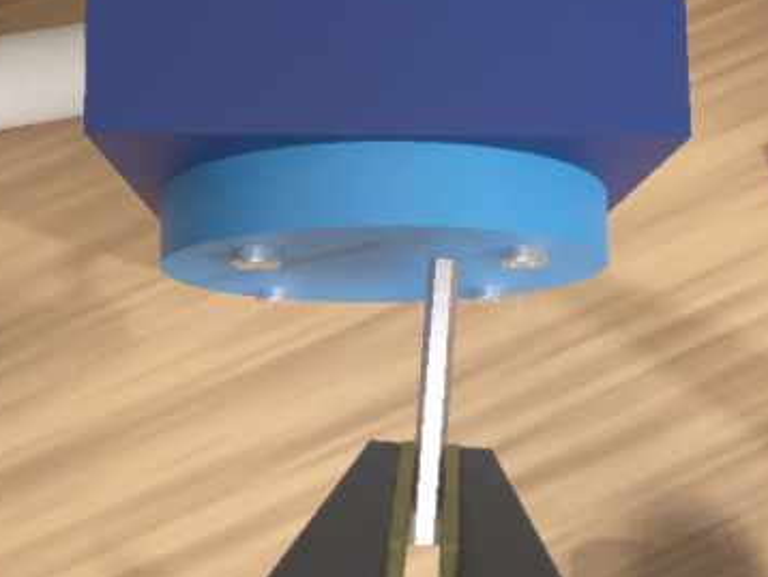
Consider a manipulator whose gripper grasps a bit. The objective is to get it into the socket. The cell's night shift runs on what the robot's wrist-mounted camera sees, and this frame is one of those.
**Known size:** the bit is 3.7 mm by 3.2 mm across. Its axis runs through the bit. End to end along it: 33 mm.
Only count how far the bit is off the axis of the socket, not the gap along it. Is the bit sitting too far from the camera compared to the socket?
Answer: No
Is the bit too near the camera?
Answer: Yes
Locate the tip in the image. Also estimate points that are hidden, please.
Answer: [444, 259]
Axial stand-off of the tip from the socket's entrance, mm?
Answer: 4 mm
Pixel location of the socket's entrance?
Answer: [431, 264]
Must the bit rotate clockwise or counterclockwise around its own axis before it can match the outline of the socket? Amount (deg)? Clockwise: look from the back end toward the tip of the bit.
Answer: Unclear from this view: somewhere between 25° clockwise and 8° counterclockwise. I'd look again from closer, or from another side.
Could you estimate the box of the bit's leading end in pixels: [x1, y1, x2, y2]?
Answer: [429, 256, 459, 262]
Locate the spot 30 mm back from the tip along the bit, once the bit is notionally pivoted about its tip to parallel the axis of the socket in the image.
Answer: [449, 520]
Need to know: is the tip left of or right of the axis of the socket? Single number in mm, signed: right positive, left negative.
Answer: 2
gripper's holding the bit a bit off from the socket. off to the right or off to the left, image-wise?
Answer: to the right
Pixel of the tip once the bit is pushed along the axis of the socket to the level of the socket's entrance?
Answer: [443, 228]
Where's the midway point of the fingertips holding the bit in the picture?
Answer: [429, 465]
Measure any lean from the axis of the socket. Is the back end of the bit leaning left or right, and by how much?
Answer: Left, 5°
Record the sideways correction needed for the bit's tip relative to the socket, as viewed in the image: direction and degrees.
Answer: Left, 5°
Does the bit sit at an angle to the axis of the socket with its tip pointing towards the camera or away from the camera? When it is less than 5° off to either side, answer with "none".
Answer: none
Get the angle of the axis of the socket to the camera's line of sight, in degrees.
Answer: 80°
